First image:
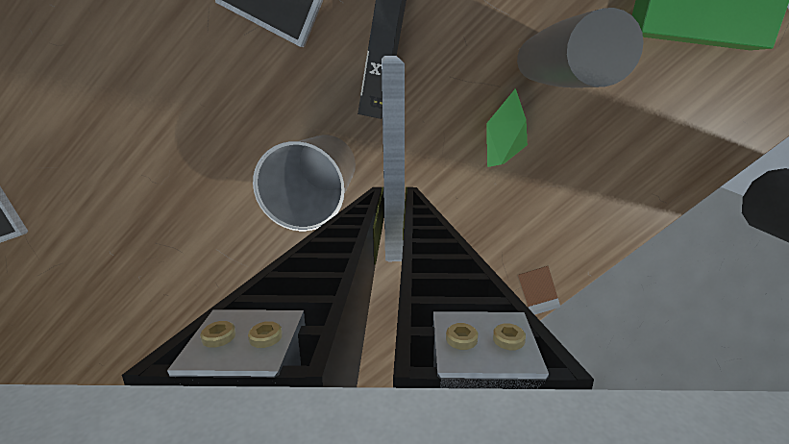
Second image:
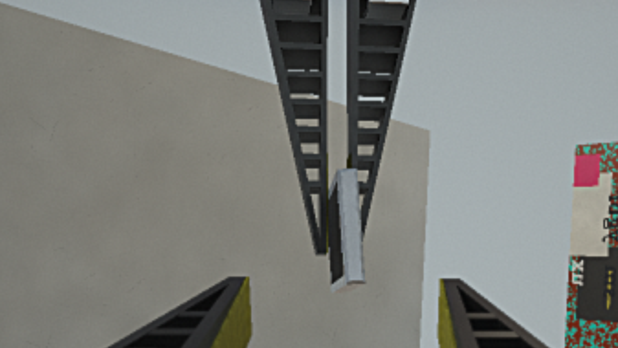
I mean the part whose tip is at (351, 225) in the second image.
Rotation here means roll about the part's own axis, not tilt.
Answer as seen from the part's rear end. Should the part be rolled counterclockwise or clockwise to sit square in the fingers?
counterclockwise
